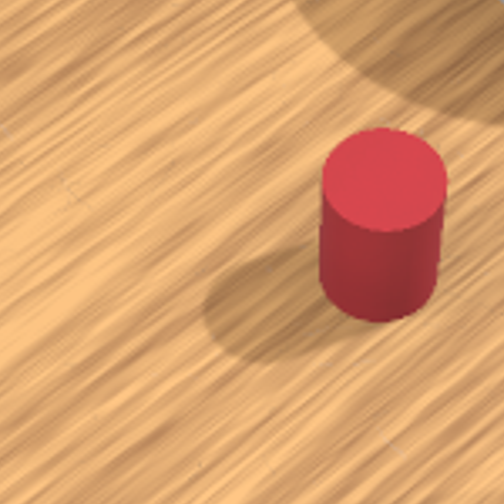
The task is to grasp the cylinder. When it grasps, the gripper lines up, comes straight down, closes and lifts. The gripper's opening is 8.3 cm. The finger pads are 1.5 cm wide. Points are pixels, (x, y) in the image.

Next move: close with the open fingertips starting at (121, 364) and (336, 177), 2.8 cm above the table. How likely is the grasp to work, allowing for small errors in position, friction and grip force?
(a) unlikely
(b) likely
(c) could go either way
a
